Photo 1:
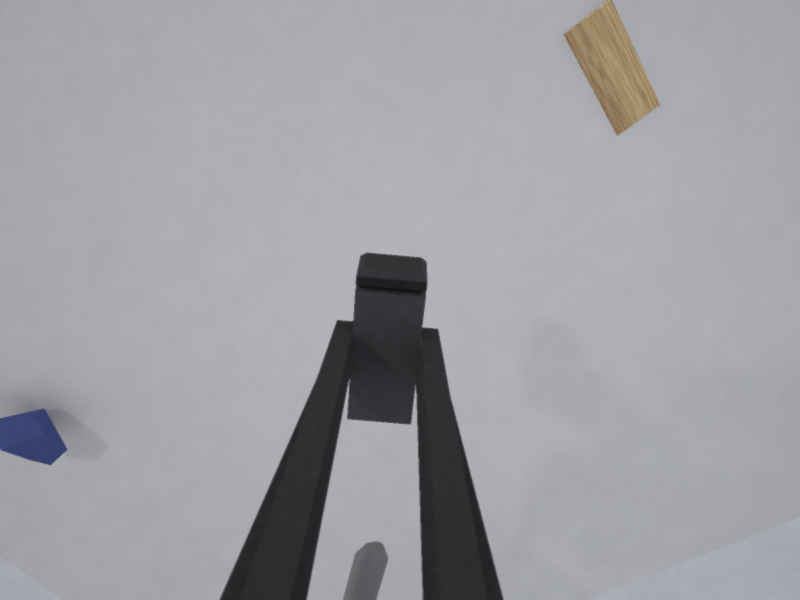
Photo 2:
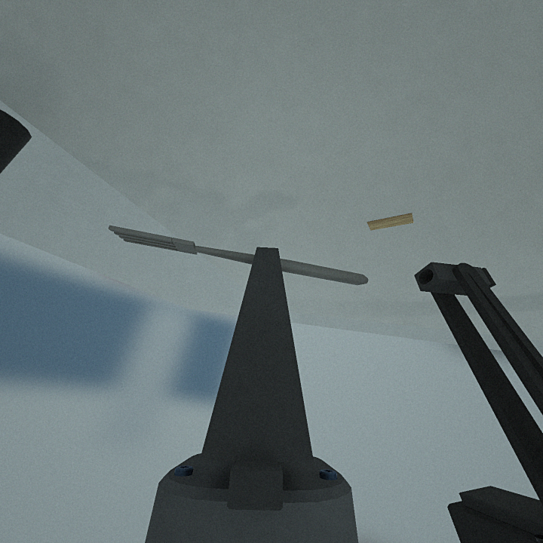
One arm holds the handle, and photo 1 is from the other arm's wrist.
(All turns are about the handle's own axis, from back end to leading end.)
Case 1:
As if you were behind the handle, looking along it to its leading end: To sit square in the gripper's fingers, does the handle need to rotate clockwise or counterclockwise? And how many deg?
Counterclockwise, 22°

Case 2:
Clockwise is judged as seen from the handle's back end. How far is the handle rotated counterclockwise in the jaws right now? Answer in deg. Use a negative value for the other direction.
-22

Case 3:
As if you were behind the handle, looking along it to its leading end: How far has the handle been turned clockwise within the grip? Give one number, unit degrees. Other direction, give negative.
22
